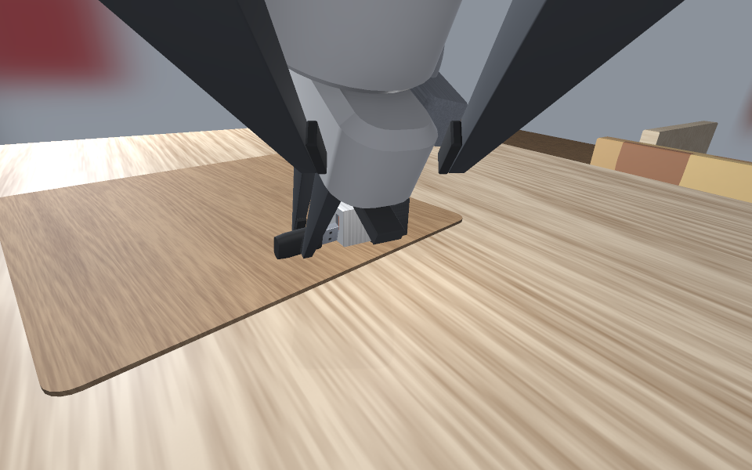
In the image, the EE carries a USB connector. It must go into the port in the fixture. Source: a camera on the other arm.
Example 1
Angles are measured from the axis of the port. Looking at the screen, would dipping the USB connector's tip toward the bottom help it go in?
Yes
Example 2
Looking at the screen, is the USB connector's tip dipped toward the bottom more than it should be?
No
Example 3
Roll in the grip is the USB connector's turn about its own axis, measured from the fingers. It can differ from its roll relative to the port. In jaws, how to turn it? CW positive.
+10°
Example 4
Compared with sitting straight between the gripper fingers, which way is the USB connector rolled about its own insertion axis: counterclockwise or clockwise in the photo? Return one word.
counterclockwise
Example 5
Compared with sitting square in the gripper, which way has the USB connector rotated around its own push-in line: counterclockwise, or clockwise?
It has rotated counterclockwise, by 10 degrees.
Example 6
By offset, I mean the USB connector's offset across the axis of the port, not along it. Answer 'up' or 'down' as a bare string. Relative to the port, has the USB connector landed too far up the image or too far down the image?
down
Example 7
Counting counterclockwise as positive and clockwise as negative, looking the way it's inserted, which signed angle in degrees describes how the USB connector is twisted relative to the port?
-17°
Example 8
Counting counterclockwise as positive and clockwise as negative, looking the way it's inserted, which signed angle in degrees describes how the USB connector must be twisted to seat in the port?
17°
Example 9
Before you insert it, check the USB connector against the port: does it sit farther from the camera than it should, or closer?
Closer
